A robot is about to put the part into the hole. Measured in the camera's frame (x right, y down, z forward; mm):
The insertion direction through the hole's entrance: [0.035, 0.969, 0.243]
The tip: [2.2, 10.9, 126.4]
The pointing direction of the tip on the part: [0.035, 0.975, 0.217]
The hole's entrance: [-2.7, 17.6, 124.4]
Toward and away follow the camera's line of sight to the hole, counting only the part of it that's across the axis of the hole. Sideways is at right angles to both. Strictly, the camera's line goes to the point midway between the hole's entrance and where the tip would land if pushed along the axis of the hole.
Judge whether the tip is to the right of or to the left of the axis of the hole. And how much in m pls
0.0052 m right

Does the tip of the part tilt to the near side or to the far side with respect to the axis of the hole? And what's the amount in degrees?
2 deg to the near side

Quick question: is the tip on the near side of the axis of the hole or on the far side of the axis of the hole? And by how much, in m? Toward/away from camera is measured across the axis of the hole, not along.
0.0035 m to the far side
